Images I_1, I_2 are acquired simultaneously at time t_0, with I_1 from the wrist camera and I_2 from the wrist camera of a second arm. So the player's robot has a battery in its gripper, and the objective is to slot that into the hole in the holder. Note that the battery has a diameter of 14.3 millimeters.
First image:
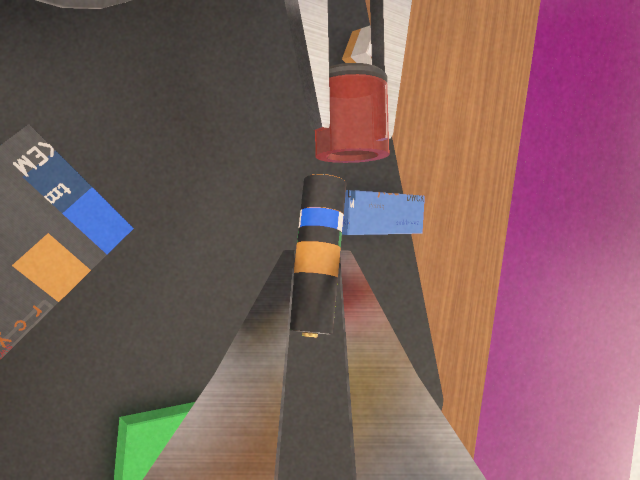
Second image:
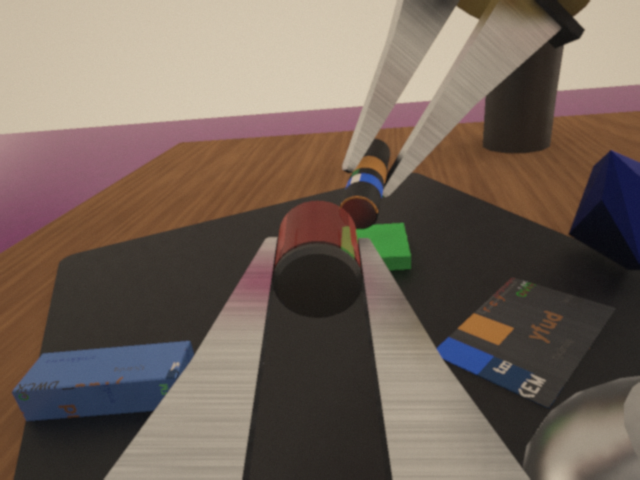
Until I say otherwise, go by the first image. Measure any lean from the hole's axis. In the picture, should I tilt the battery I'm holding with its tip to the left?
Yes
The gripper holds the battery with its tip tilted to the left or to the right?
The tip is tilted to the right.
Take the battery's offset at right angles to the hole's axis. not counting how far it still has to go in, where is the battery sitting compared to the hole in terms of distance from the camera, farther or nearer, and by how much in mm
nearer, 11.2 mm
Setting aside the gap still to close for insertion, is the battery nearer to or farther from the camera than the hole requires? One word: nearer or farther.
nearer
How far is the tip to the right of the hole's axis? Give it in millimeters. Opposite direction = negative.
-9.6
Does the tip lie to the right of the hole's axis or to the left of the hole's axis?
Left
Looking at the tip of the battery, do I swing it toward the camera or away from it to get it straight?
Toward
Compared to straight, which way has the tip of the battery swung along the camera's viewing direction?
Away from the camera
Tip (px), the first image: (325, 180)
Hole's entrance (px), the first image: (352, 156)
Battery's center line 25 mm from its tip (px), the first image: (317, 254)
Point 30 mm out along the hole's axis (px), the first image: (354, 239)
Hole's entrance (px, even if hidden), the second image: (317, 234)
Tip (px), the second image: (358, 213)
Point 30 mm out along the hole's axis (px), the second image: (317, 195)
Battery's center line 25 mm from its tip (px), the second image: (367, 180)
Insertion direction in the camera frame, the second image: [0.00, 0.53, -0.85]
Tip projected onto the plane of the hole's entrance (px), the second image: (360, 228)
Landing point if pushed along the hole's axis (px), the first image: (324, 150)
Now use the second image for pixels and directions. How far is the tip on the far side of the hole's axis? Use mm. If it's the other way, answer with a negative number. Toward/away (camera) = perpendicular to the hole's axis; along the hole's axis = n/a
-1.3
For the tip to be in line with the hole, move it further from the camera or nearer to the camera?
Further
